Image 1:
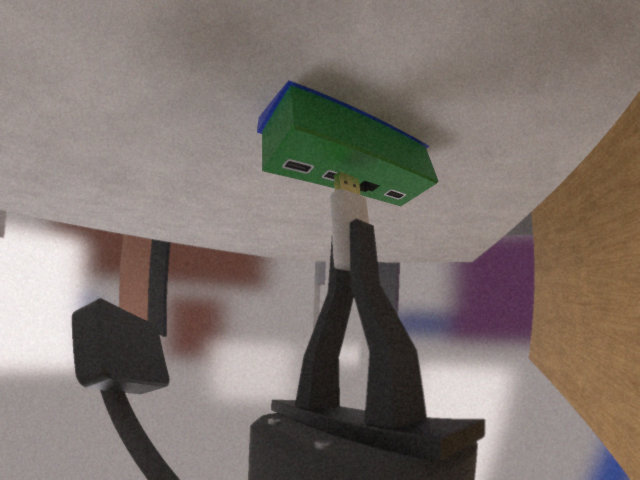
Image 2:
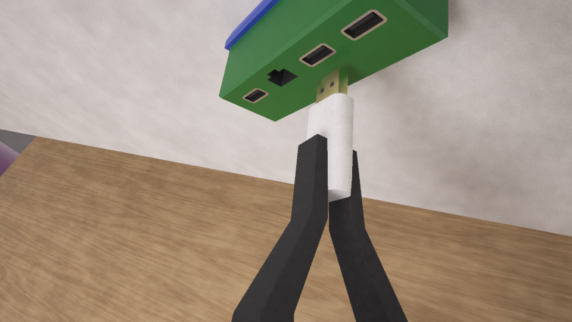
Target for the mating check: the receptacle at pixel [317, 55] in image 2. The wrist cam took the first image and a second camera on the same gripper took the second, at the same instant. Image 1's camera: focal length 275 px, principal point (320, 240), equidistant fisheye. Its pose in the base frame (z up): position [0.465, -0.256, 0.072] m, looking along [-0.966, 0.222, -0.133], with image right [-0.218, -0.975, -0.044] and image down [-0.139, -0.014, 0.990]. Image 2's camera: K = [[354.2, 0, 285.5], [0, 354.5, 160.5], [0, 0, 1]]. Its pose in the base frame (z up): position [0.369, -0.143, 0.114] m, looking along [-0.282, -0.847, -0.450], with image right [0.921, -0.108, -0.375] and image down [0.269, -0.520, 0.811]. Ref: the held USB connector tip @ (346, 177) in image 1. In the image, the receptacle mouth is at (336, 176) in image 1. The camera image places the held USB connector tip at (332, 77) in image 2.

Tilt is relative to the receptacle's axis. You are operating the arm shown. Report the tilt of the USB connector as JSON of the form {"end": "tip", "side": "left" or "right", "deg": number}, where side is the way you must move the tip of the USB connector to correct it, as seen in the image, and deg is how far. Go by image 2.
{"end": "tip", "side": "right", "deg": 3}
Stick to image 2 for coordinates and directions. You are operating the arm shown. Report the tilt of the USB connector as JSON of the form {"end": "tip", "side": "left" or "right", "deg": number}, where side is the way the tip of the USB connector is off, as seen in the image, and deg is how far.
{"end": "tip", "side": "left", "deg": 3}
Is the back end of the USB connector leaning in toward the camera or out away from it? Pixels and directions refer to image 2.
toward
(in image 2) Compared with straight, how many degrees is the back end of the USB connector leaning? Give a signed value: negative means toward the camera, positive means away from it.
-4°
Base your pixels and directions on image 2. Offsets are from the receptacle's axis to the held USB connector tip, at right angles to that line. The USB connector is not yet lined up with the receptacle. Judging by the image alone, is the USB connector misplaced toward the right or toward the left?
Toward the right
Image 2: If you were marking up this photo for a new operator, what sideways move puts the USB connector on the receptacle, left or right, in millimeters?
Left, 6.6 mm
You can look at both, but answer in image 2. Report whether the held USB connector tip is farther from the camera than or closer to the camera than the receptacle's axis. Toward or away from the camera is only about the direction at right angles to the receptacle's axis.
Farther
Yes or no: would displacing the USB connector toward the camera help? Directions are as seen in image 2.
Yes
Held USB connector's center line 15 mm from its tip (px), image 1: (349, 202)
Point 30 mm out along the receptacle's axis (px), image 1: (345, 229)
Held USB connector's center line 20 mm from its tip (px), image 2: (329, 124)
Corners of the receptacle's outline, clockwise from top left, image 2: (301, 59), (323, 44), (334, 51), (311, 65)
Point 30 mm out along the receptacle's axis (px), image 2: (306, 130)
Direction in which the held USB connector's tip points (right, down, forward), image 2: [0.10, -0.91, 0.39]
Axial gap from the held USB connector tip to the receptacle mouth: 5.4 mm
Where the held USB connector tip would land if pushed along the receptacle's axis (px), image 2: (334, 64)
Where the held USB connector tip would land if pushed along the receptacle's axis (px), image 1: (344, 168)
